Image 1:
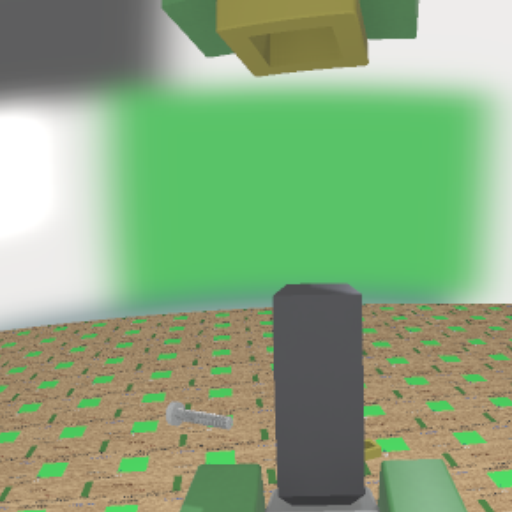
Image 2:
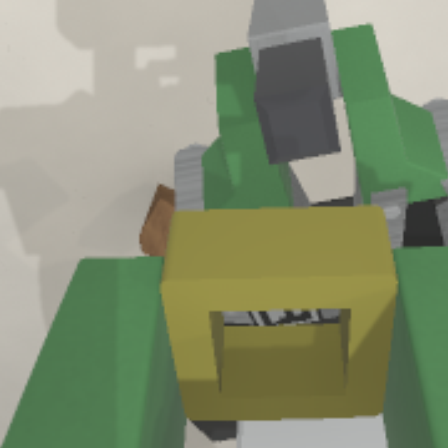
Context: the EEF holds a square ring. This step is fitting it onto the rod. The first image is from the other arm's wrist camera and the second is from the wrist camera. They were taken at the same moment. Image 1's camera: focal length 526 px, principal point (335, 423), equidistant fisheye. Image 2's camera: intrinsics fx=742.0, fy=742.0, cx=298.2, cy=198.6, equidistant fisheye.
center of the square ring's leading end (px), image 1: (298, 47)
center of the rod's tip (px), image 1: (316, 288)
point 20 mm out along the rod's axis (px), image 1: (314, 144)
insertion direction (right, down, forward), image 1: [0.02, 0.99, 0.10]
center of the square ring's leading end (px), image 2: (280, 283)
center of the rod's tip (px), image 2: (298, 130)
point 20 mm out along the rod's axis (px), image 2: (300, 198)
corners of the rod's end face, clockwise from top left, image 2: (267, 111), (319, 101), (328, 148), (278, 158)
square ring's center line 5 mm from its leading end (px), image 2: (280, 322)
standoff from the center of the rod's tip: 37 mm
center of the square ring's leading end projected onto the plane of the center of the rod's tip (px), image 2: (282, 131)
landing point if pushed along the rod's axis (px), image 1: (299, 288)
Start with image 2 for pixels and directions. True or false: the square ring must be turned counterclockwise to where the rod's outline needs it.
True
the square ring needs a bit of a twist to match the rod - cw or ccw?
ccw
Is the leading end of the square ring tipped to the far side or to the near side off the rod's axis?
near side
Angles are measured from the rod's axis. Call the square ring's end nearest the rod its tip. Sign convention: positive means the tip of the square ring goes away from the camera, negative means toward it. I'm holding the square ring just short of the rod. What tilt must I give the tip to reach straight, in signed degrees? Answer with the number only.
9
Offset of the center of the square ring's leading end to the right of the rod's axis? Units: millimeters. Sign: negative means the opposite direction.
-2
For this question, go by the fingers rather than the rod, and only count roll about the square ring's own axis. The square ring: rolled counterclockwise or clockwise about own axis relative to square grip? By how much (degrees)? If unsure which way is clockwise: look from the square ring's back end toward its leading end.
0°
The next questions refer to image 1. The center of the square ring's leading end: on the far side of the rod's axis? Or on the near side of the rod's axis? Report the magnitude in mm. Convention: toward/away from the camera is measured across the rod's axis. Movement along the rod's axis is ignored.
0 mm
